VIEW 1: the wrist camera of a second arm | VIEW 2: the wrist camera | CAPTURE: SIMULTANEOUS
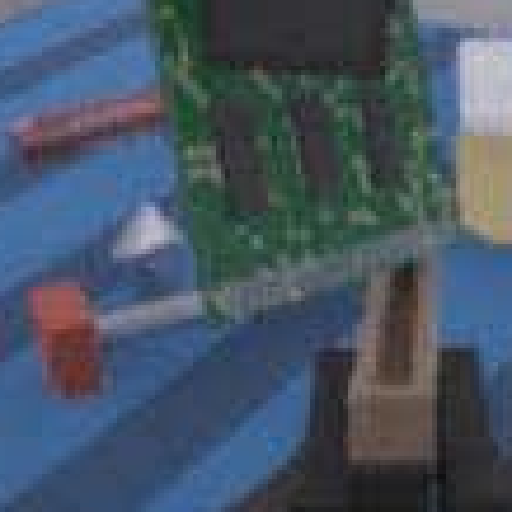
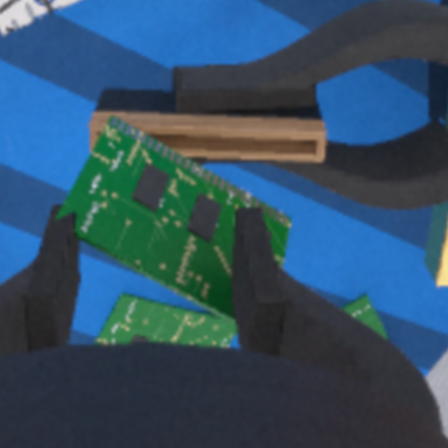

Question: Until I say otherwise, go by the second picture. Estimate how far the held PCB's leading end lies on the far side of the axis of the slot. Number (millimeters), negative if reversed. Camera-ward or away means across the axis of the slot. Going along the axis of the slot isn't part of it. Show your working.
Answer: The second picture: leading end at [202, 169], slot at [207, 143]
The first picture: leading end at [352, 280], slot at [400, 305]
Let g be the gap along the axis, d the offset away from the second picture's camera, and s the offset to the right in the second picture
s ≈ -0.7 mm
In the second picture it looks 6.3 mm out along the axis: 0.44 g + 0.9 d = 6.3
In the first picture it looks 2.9 mm out along the axis: 0.96 g + 0.02 d - 0.29 s = 2.9
Solving: g = 2.7 mm, d = 5.7 mm
Final answer: 5.7

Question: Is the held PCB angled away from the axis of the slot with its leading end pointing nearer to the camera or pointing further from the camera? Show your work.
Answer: Leading end at [202, 169]
30 mm back along its center line: [173, 255]
If it were straight, that would be at [197, 236]
The difference has a component of 22.3 px further from the camera
At about 3.93 px/mm, that's 22.3 / 3.93 = 5.7 mm
Its back end leans asin(5.7 / 30) = 11° that way, so its leading end points nearer to the camera
Final answer: Nearer

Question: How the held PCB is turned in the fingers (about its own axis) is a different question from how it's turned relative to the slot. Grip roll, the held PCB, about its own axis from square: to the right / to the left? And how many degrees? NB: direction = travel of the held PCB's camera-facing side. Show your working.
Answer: Across its leading end, its midline runs from [112, 117] to [288, 218]
Square in the fingers, that would run from [103, 152] to [304, 185]
So it's rolled about 27° to the right
Final answer: 27° right

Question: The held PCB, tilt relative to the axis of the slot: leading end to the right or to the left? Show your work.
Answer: Leading end at [202, 169]
30 mm back along its center line: [173, 255]
If it were straight, that would be at [197, 236]
The difference has a component of 23.0 px to the left
At about 4.76 px/mm, that's 23.0 / 4.76 = 4.8 mm
Its back end leans asin(4.8 / 30) = 9° that way, so its leading end points to the right
Final answer: Right

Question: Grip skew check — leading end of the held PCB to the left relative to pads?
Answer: No

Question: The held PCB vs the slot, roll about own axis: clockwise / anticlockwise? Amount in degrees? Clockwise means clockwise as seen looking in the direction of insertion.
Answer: 29° clockwise

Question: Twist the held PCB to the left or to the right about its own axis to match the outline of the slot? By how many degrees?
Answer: 29° left
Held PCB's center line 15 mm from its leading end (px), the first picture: [327, 155]
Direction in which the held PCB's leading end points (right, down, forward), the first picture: [0.19, 0.98, -0.03]
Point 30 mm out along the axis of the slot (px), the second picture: [202, 206]
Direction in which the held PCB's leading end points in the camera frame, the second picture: [0.30, -0.52, 0.80]
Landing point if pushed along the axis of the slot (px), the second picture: [202, 163]
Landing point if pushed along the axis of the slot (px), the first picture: [352, 303]
